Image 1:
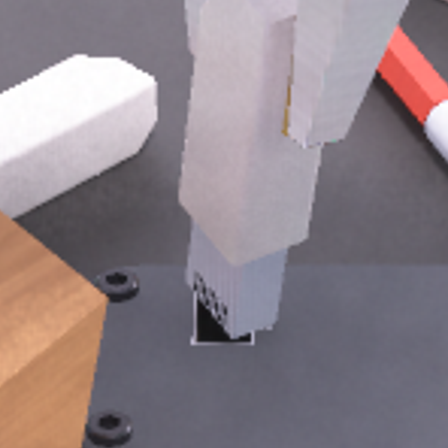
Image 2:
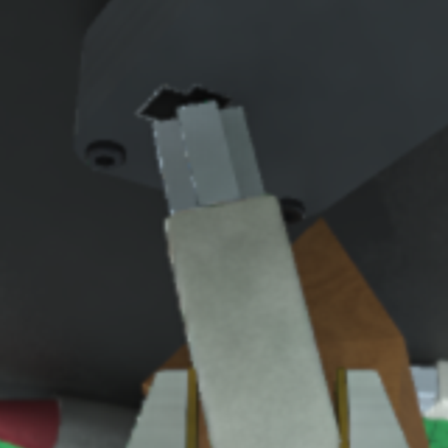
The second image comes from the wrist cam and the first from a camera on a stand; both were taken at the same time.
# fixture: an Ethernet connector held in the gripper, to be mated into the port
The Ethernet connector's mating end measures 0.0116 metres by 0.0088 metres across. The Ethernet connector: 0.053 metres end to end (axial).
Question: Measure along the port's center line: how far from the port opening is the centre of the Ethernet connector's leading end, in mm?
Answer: 2.5 mm

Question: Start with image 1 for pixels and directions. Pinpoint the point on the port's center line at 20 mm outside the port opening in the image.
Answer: [220, 187]

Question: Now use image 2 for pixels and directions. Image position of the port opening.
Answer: [191, 114]

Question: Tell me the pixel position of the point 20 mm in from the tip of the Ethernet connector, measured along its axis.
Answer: [229, 259]

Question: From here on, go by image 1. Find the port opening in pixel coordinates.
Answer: [223, 315]

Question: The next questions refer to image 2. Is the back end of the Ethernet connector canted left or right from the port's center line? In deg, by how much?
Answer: 12.2 deg right

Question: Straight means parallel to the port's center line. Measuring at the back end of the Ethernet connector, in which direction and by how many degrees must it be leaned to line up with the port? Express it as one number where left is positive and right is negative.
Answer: +12.2°

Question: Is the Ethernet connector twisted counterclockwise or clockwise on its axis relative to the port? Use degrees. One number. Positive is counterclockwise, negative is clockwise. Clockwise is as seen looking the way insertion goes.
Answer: 32.9

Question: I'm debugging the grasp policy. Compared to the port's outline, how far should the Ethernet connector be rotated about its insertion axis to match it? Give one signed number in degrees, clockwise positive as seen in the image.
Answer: 32.9°

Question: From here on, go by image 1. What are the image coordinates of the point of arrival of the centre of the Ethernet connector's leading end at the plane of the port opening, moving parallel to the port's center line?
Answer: [230, 318]

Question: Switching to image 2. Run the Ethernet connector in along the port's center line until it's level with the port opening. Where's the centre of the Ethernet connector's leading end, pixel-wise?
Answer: [198, 112]

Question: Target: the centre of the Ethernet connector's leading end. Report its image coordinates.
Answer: [198, 127]

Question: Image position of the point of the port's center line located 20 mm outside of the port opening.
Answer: [188, 247]

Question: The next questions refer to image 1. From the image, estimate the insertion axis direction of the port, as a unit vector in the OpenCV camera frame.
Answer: [-0.03, 0.74, 0.67]

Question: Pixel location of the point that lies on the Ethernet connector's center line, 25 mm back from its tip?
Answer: [250, 162]

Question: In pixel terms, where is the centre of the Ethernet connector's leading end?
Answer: [230, 302]

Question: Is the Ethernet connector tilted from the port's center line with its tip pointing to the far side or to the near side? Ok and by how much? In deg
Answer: 10.5 deg to the far side

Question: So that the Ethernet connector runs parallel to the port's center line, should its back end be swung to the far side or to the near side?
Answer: far side
